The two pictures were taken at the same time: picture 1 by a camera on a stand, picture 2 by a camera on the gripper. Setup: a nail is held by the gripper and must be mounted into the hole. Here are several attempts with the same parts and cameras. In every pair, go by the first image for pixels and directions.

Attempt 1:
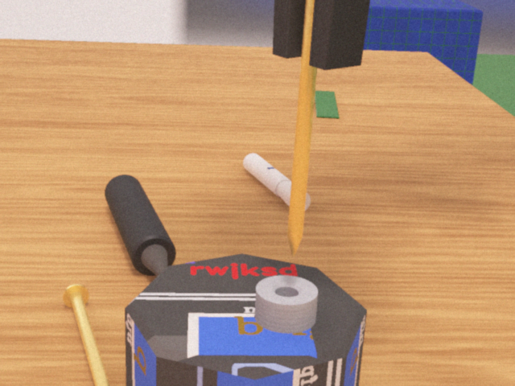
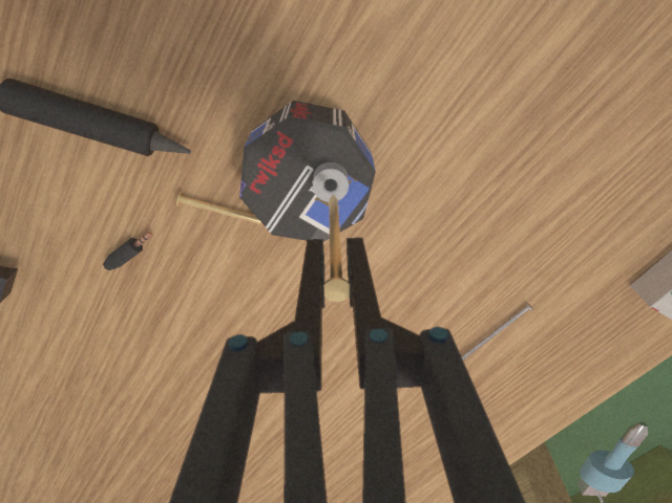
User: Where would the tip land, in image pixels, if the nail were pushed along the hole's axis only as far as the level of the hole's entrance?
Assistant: [290, 291]

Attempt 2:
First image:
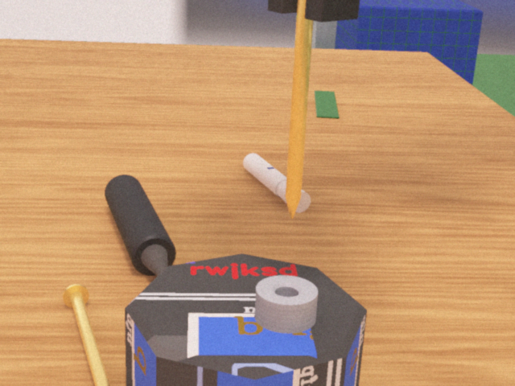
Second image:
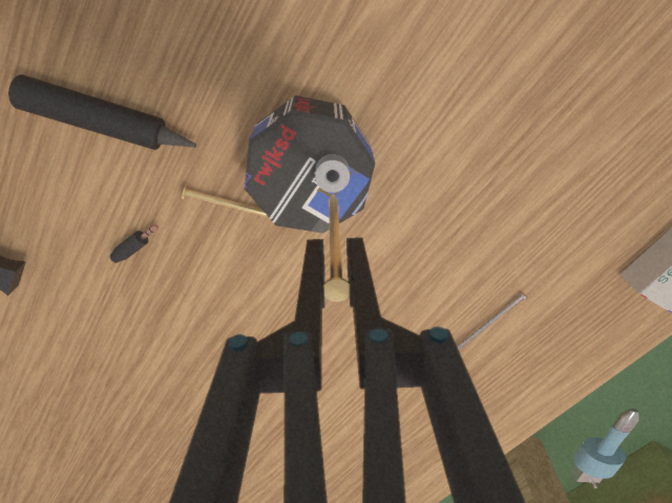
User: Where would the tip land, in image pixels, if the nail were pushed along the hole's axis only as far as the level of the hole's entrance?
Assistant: [286, 289]

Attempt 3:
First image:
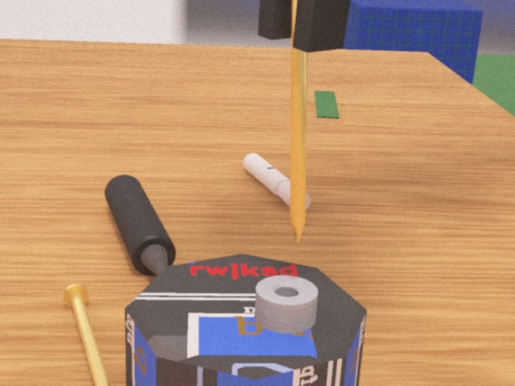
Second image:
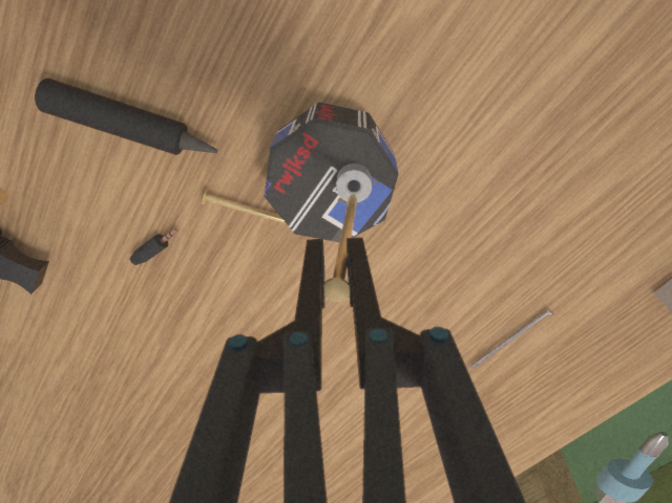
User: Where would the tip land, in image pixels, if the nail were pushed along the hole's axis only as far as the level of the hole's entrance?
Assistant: [294, 286]

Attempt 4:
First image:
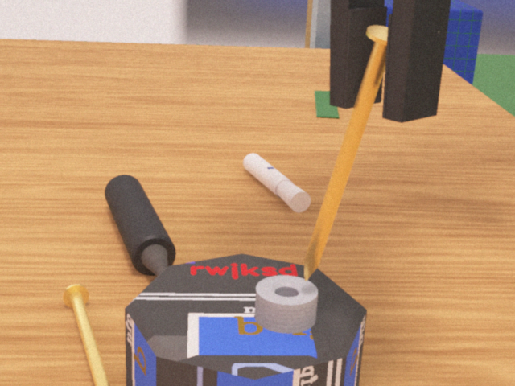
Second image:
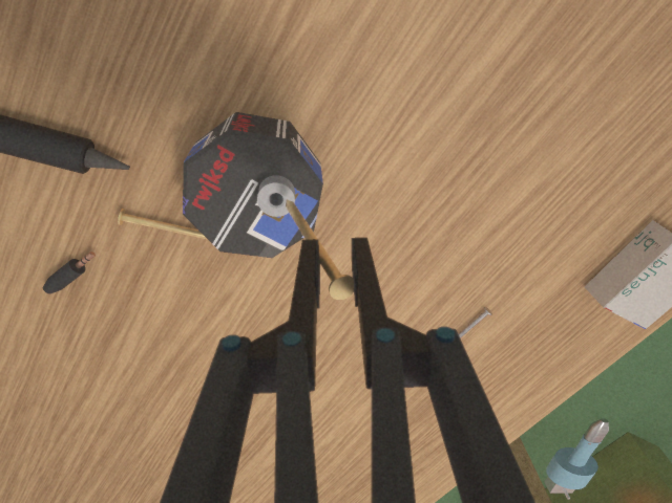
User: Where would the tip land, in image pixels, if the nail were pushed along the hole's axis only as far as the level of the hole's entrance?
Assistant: [304, 295]

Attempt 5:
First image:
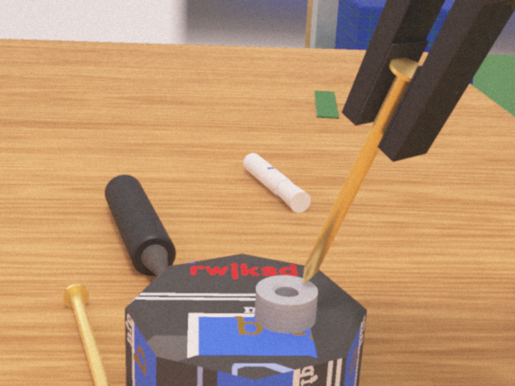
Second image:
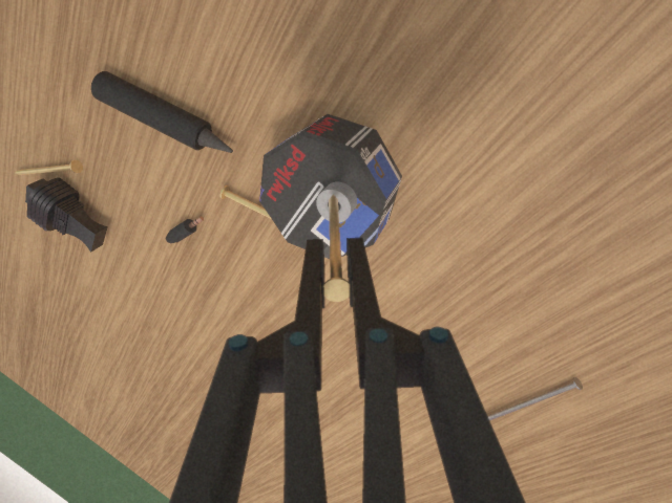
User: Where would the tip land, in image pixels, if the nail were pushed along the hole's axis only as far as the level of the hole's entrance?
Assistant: [303, 284]

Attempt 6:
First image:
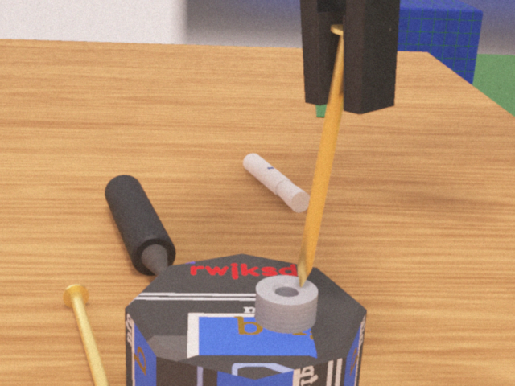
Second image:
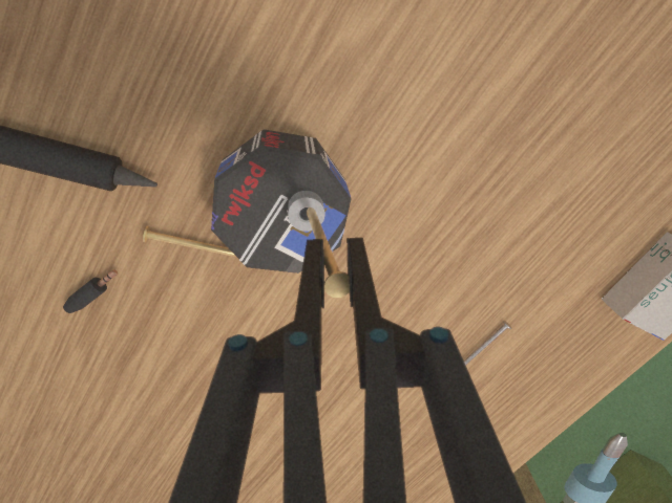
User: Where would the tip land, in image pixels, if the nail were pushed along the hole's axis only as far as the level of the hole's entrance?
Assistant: [300, 288]
